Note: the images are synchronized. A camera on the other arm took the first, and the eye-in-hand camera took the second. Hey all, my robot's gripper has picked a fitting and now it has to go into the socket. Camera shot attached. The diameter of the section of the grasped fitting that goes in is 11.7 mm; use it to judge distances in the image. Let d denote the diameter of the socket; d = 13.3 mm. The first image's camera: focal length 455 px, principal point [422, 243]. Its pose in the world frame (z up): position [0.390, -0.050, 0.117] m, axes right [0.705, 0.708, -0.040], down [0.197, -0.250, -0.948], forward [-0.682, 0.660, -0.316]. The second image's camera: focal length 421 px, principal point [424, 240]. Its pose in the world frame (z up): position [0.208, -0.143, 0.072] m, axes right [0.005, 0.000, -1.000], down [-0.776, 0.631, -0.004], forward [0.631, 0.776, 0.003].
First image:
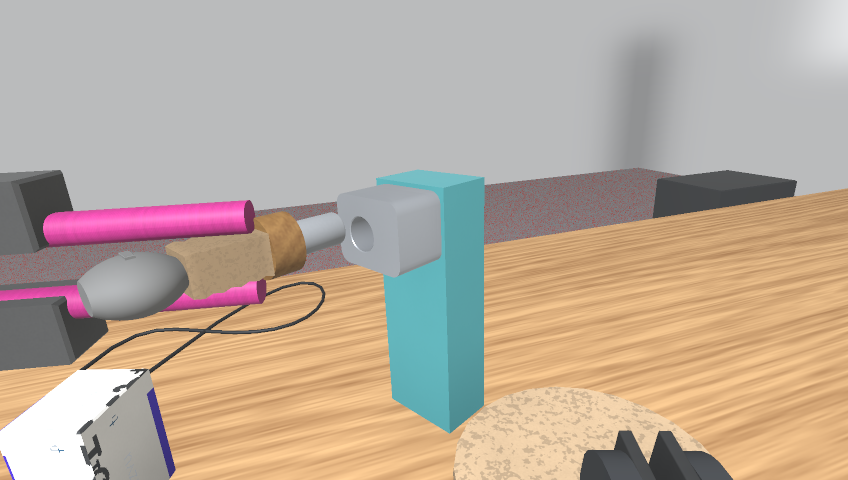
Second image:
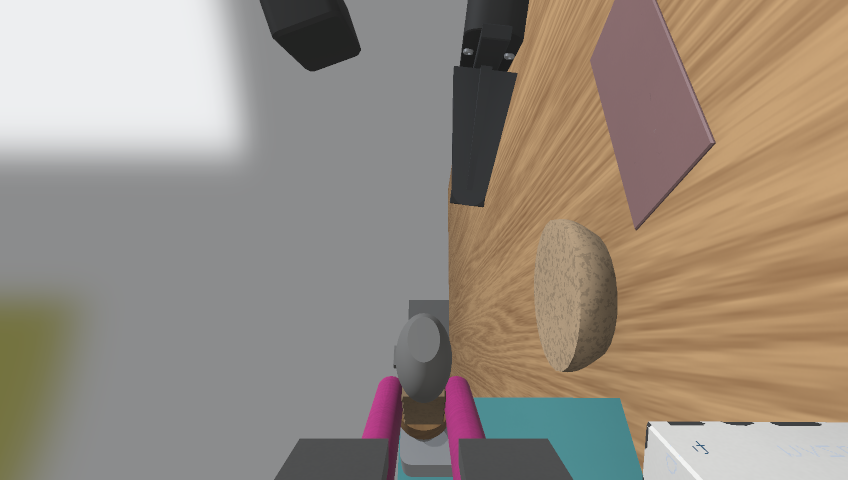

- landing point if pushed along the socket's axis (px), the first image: [357, 221]
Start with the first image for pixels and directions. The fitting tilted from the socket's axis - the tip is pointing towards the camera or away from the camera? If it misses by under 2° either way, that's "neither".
neither
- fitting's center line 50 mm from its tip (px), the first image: [190, 269]
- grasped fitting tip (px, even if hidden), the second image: [423, 426]
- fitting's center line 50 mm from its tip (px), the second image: [423, 376]
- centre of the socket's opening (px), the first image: [361, 234]
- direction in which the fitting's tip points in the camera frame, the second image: [0.00, 0.65, 0.76]
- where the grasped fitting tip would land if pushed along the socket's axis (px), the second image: [423, 434]
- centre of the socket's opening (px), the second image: [434, 429]
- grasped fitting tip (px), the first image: [335, 227]
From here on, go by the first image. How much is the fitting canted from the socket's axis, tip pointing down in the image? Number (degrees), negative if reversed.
0
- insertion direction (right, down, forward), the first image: [0.69, -0.26, 0.68]
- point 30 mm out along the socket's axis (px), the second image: [436, 404]
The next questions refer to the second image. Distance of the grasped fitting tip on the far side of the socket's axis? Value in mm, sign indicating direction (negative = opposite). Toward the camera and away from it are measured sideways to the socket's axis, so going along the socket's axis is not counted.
-2
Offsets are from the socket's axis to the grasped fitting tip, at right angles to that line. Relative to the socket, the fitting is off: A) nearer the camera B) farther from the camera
A
